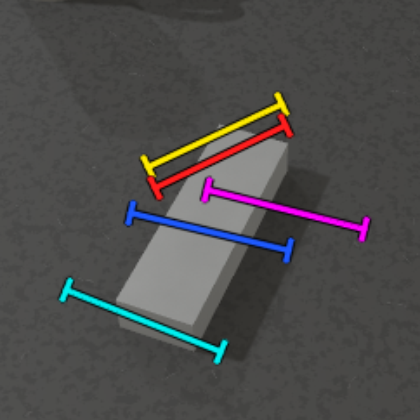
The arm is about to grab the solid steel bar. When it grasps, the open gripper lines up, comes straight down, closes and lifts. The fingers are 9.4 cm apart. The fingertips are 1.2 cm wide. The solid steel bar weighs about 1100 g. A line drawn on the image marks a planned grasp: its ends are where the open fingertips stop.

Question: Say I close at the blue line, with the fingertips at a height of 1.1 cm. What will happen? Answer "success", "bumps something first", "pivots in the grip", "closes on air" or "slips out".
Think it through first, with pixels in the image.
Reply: Open fingertips: (130, 213) and (288, 250)
Way in: clear.
The fingers overlap it by 1.3 cm from their tips.
Width at the pads: 4.4 cm
Once gripped, the pads press on it about 5° from head-on.
Weight: about 1100 g
Center of mass: (207, 230), 0.1 cm horizontally from the middle of where it's gripped
The pads can hold that.
Answer: success
